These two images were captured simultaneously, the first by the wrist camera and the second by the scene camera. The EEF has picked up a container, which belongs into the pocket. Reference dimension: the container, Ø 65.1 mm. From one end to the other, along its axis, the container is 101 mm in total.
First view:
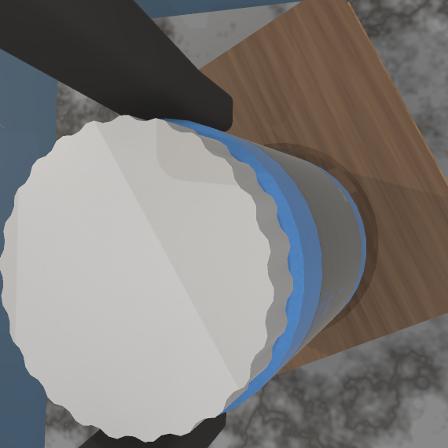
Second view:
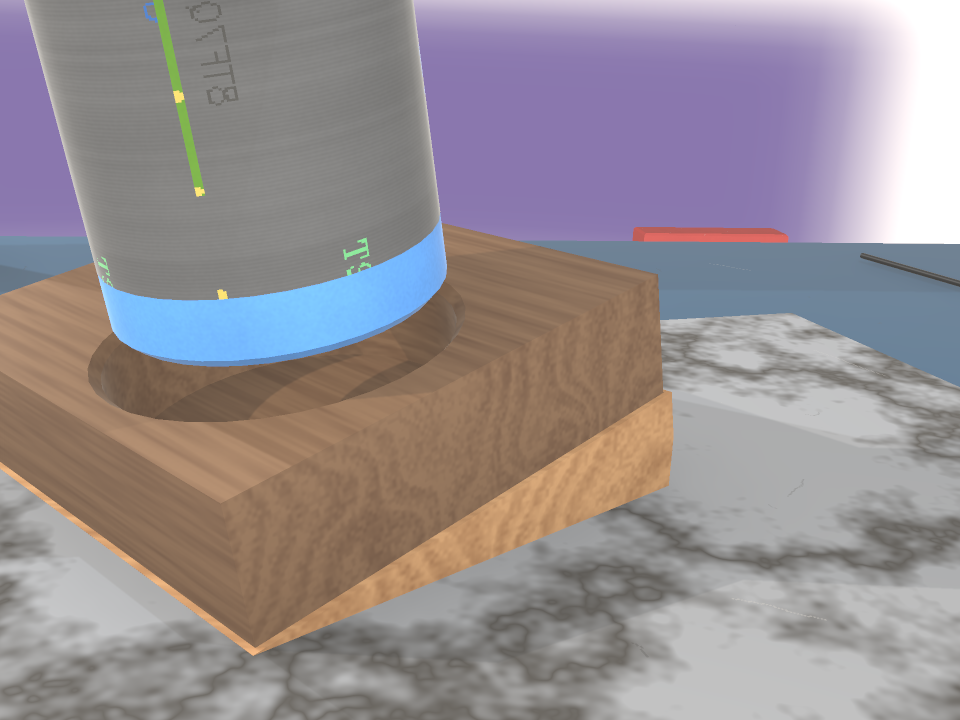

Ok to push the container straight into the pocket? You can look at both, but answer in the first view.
Yes. It's lined up and straight, so slide it straight in.
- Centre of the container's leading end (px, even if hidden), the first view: x=275, y=244
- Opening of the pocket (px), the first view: x=276, y=240
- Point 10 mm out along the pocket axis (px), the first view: x=268, y=241
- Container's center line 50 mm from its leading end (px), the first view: x=222, y=255
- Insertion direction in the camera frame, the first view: [0.42, 0.01, 0.91]
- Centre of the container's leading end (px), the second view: x=283, y=297
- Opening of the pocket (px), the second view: x=279, y=331
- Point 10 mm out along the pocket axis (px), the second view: x=270, y=284
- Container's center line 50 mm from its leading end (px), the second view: x=232, y=37
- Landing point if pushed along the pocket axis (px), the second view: x=289, y=331
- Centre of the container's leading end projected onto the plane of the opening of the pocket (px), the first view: x=281, y=243
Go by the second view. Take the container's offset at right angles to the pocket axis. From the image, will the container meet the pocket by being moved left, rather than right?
Yes
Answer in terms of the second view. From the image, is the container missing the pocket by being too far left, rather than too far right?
No
